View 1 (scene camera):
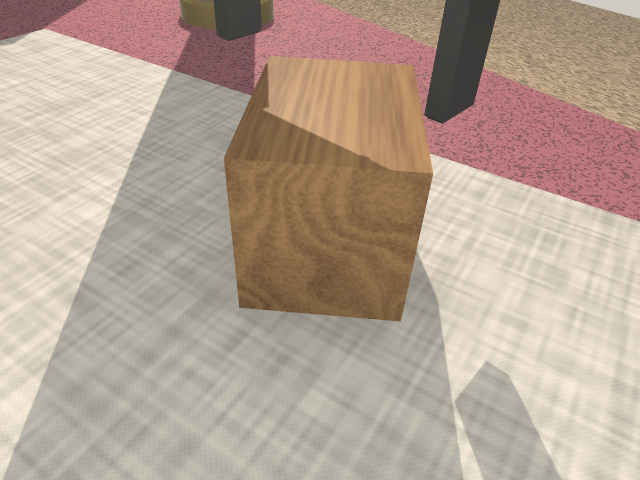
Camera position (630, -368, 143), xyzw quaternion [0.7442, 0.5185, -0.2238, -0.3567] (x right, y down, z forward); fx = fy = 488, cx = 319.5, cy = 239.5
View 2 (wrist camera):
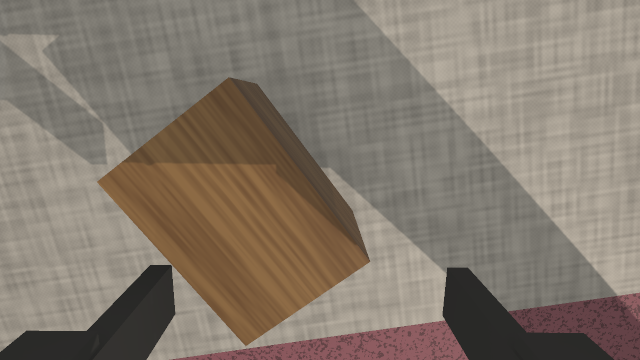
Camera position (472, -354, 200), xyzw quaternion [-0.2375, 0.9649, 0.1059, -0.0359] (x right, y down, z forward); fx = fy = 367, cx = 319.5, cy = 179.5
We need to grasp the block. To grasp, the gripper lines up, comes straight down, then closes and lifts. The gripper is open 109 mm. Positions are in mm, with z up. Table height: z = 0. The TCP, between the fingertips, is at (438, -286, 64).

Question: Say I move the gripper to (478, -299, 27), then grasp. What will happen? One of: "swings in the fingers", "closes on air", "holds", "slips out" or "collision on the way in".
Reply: holds

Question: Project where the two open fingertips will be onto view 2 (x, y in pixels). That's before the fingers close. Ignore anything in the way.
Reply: (137, 191) and (363, 194)

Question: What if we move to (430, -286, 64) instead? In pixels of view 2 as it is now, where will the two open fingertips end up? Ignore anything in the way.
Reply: (193, 296) and (460, 298)

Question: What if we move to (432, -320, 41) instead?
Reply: (236, 205) and (476, 208)

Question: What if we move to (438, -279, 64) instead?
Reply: (168, 301) and (434, 303)

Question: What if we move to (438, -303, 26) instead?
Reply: (216, 221) and (435, 223)
